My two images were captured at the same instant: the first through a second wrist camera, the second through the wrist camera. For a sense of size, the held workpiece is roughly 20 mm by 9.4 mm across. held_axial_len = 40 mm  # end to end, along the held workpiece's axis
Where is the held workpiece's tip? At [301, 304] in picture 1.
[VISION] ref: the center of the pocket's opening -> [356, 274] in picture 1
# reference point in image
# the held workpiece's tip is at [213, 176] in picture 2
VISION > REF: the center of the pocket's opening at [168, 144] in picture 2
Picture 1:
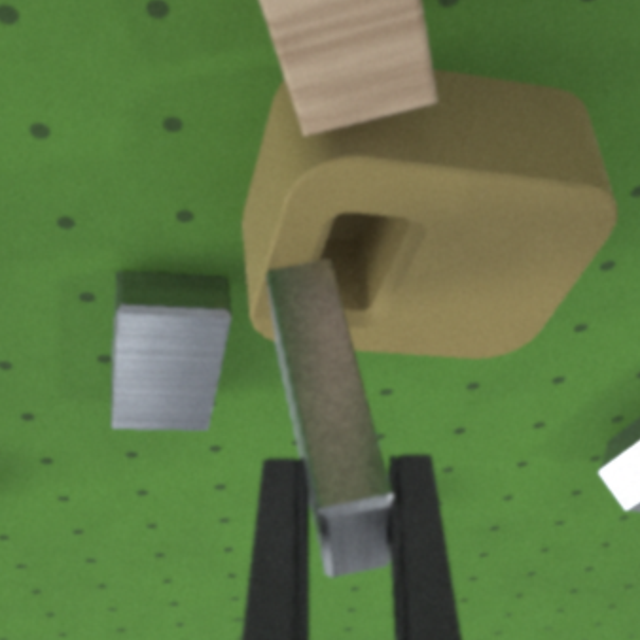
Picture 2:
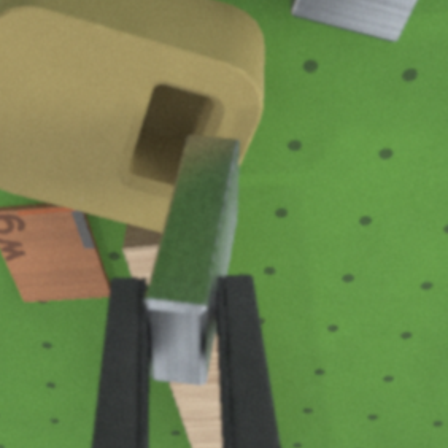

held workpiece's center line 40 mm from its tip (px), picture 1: [358, 541]
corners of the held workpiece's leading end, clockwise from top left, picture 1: [270, 268], [324, 258], [330, 337], [281, 346]
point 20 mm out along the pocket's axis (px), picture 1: [372, 383]
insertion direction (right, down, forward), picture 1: [-0.10, -0.89, 0.45]
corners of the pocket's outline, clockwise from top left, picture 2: [154, 87], [216, 105], [181, 194], [125, 179]
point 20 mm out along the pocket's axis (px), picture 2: [158, 216]
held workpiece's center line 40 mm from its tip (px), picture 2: [175, 347]
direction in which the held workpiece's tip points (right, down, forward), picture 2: [0.18, -0.76, 0.62]
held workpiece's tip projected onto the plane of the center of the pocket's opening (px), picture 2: [215, 155]
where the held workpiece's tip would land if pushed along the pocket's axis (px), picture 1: [297, 271]
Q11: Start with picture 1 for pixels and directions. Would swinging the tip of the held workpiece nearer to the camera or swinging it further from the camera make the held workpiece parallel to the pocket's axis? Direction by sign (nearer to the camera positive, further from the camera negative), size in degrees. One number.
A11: 1
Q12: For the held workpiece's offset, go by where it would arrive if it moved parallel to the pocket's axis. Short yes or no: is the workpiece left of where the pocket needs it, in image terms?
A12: Yes
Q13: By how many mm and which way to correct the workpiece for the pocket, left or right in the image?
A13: 8.7 mm right
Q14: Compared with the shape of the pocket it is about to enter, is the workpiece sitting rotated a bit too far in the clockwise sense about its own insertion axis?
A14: No
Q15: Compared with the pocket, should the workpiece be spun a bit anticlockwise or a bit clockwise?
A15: clockwise
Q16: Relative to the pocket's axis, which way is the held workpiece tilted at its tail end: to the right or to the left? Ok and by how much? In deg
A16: right, 5 deg
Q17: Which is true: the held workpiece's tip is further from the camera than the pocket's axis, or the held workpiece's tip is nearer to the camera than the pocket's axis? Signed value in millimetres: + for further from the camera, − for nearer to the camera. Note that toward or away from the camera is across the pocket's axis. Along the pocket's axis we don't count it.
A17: -2.6
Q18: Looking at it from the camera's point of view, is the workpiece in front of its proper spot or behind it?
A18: front
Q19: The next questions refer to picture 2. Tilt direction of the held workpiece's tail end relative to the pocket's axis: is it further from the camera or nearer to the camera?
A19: further
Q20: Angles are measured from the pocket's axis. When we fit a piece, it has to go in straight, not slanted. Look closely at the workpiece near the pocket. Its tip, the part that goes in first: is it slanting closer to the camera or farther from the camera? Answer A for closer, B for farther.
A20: A
